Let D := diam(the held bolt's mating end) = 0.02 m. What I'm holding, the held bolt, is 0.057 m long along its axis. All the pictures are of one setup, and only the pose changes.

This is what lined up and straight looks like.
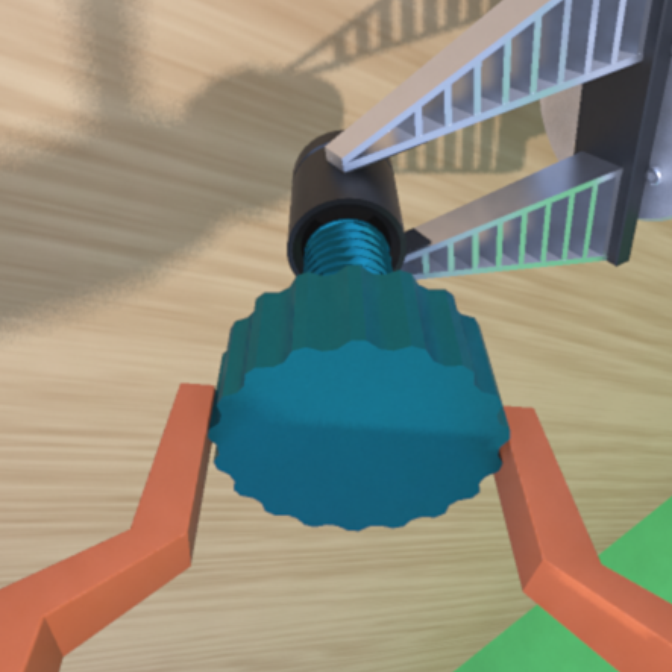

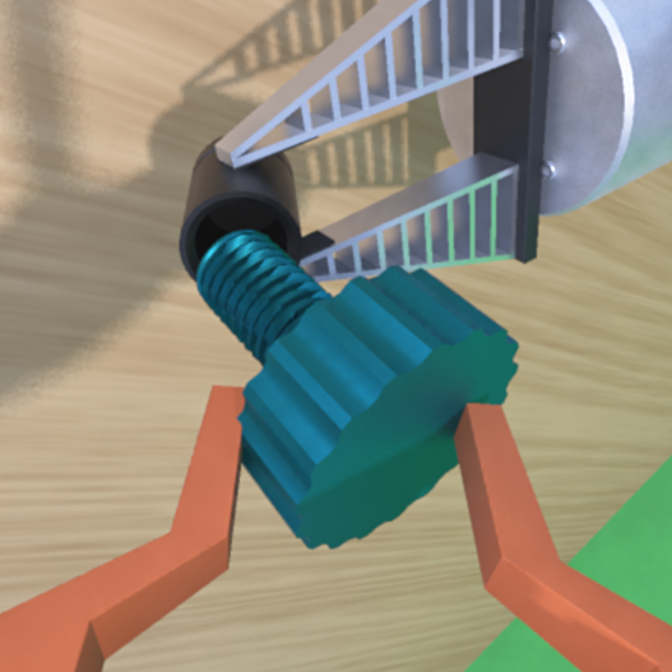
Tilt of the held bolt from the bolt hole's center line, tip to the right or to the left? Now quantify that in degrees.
33 degrees left
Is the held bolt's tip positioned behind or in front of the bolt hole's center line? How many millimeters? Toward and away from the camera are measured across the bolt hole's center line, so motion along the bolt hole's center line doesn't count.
1.5 mm behind
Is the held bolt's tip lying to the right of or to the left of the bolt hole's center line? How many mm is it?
1.5 mm left
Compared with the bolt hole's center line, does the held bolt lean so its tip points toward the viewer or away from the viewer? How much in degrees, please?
5 degrees toward
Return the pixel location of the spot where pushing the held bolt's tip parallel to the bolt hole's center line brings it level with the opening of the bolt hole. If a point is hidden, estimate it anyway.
(234, 254)

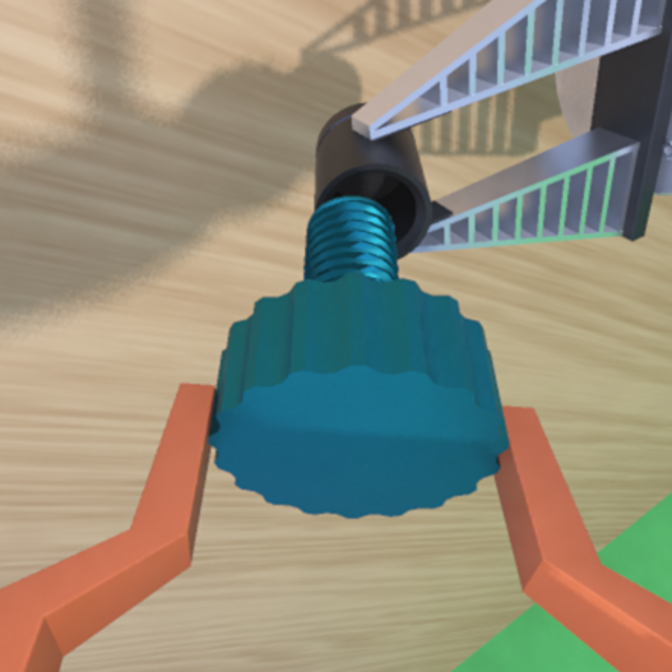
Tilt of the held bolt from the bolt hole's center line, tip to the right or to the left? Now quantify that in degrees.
2 degrees right
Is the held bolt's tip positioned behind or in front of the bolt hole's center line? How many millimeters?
3.4 mm in front
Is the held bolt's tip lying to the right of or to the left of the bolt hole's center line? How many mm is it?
5.4 mm left
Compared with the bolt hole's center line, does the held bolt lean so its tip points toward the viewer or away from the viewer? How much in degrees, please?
8 degrees toward
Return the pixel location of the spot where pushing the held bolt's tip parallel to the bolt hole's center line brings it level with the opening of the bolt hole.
(348, 208)

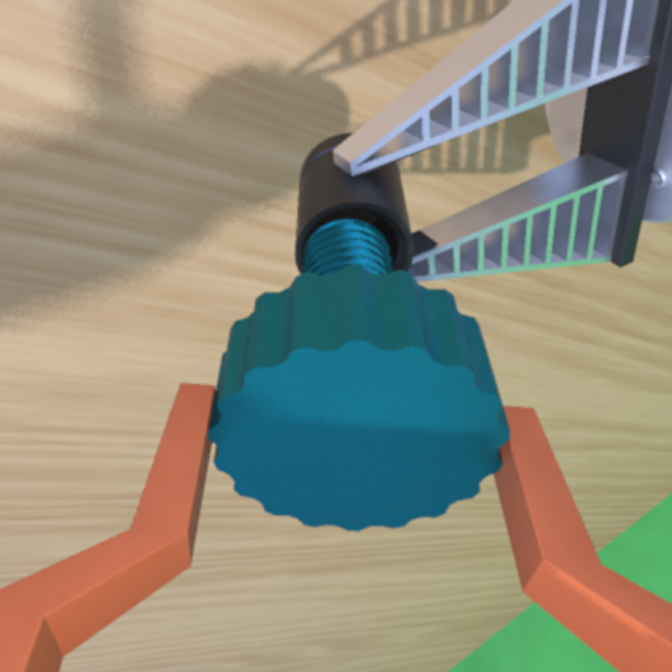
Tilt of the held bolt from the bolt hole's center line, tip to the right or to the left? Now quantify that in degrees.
0 degrees
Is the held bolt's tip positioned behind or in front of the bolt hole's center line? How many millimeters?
1.5 mm in front
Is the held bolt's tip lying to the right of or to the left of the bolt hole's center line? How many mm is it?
1.7 mm left
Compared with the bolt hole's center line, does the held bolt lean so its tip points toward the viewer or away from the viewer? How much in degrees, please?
0 degrees
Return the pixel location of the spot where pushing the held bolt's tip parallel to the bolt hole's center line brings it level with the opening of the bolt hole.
(346, 249)

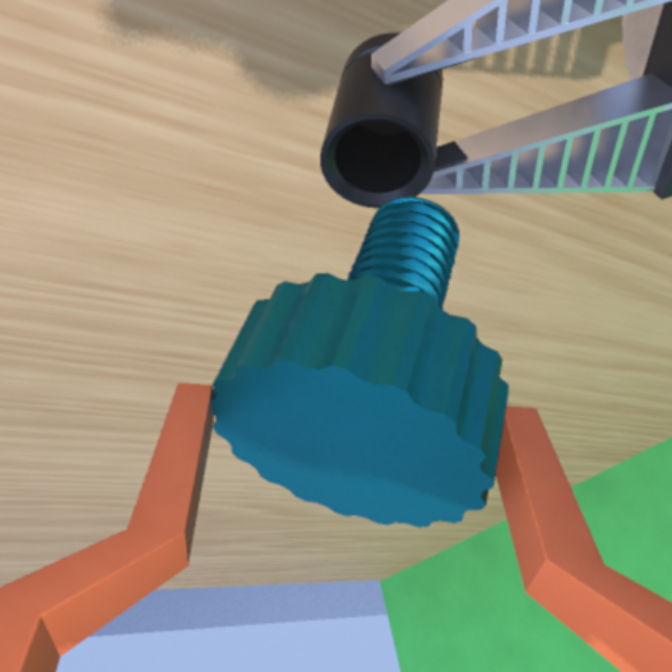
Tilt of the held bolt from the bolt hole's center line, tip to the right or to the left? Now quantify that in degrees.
8 degrees right
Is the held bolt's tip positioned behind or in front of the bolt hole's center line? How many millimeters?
0.9 mm in front
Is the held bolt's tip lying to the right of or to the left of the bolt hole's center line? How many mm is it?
11.0 mm right
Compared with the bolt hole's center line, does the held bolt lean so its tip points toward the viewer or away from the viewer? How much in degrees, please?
2 degrees away
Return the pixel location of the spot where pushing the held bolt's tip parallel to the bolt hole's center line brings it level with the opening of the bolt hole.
(422, 166)

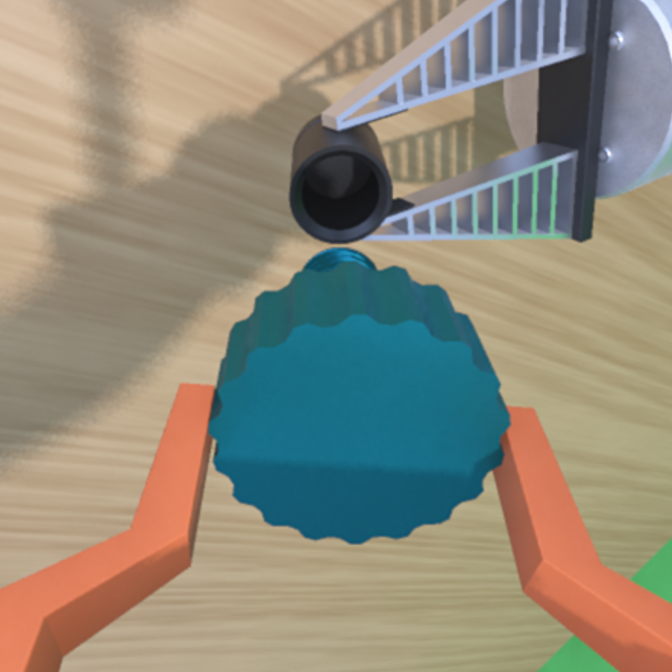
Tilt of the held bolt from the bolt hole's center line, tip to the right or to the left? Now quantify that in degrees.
1 degree left
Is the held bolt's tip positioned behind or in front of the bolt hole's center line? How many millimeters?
10.7 mm behind
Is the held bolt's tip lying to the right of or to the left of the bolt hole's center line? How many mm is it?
2.7 mm left
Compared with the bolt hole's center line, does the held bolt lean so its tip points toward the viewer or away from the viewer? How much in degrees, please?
1 degree away
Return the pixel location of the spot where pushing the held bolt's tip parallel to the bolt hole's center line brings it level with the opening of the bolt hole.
(334, 234)

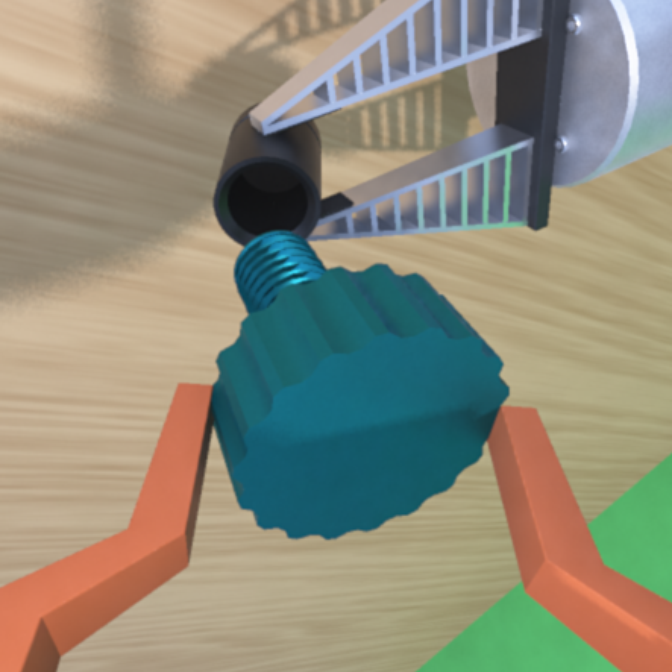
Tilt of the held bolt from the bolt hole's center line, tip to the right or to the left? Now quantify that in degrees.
20 degrees left
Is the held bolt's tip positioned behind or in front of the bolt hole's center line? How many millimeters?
1.8 mm behind
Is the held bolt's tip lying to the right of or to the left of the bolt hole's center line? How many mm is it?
3.3 mm right
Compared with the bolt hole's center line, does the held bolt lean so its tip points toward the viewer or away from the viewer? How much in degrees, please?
5 degrees away
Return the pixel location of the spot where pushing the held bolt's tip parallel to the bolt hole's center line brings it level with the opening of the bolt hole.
(278, 214)
